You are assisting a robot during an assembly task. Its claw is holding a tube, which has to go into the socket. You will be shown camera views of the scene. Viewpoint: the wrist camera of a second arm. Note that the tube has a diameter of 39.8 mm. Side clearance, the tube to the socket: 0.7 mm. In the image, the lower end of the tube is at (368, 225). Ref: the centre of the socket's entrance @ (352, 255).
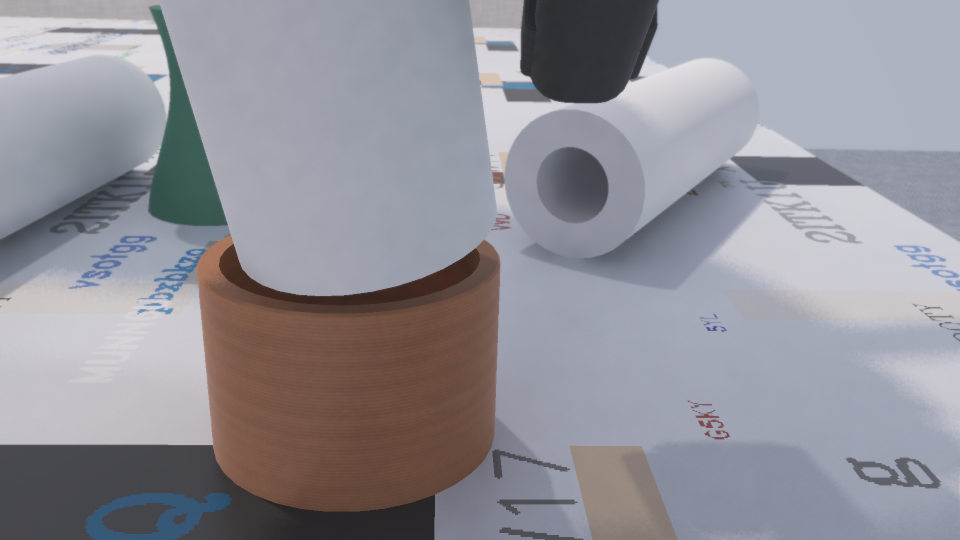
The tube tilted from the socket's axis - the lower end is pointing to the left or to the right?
right

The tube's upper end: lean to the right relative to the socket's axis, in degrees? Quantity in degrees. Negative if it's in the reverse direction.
-10

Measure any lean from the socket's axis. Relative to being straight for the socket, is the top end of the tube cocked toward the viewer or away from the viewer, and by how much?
Toward the viewer, 9°

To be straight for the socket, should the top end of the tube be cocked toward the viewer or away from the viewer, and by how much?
Away from the viewer, 9°

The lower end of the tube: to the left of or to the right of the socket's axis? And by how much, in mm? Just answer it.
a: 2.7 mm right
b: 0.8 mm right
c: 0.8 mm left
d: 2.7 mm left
a

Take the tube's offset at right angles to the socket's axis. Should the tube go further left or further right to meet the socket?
left

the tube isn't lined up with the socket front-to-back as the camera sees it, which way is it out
forward, toward the camera

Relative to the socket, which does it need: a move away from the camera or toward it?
away

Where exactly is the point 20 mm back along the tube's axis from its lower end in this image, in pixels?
(341, 101)

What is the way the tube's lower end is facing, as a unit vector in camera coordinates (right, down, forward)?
[0.13, 0.85, 0.50]

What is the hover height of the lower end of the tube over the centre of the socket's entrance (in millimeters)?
6.6 mm

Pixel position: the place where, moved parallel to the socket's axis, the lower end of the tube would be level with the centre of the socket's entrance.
(369, 265)

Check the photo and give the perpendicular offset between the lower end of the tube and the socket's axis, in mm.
5.7 mm
